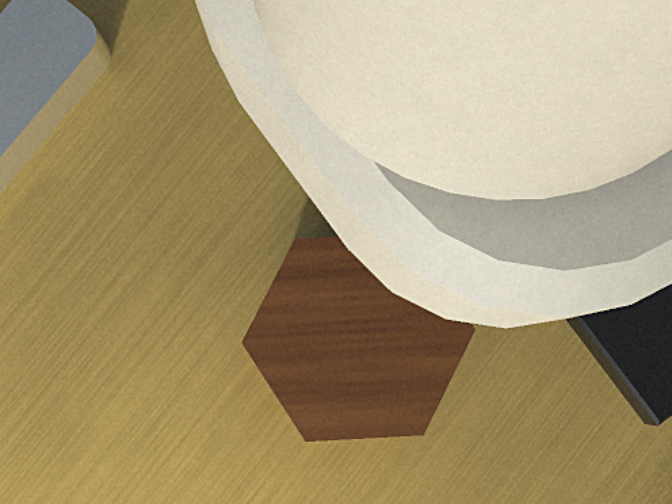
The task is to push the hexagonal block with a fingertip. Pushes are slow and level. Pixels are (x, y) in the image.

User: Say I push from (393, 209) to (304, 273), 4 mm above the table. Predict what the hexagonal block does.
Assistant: It slides, and turns counterclockwise by about 25° (seen from above).
